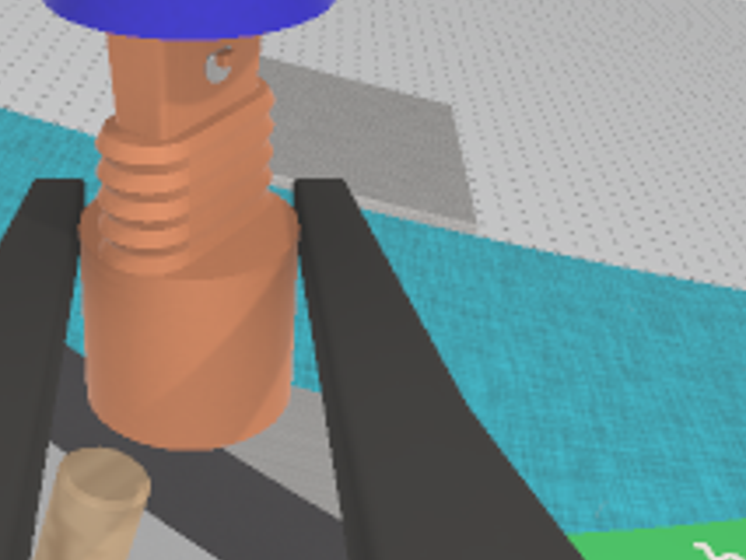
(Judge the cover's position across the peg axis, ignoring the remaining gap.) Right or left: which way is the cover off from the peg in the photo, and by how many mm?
Right, 4.8 mm
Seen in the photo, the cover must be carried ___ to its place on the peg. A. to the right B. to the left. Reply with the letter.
B
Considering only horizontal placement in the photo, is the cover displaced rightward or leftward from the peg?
It's displaced rightward.
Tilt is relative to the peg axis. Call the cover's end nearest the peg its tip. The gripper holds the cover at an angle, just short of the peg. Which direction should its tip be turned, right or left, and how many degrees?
Left, 14 degrees
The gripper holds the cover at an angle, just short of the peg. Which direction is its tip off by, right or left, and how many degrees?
Right, 14 degrees
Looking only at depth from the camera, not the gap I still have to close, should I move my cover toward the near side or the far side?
Toward the near side.
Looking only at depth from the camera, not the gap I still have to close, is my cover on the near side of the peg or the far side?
It's on the far side.
